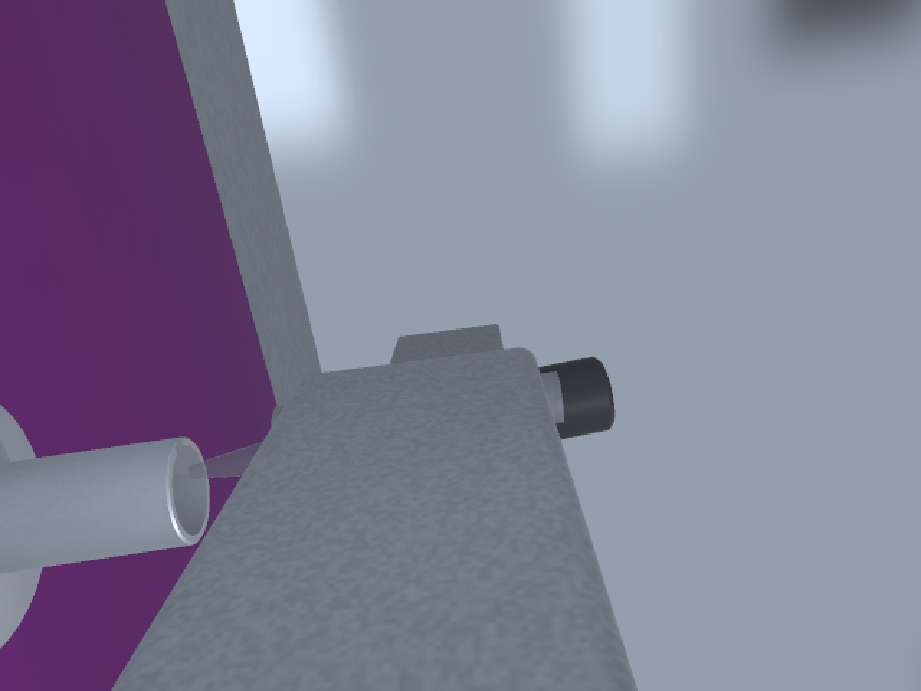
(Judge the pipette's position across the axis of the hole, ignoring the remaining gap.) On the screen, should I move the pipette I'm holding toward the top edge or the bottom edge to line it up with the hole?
bottom

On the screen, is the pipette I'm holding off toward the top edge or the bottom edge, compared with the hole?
top

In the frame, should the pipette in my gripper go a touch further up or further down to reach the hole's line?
down

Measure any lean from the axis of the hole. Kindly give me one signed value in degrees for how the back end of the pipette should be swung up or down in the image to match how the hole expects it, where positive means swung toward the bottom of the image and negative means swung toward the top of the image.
+2°

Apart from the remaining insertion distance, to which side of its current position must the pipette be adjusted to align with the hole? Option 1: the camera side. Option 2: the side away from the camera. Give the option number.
2

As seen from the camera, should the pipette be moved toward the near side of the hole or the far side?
far
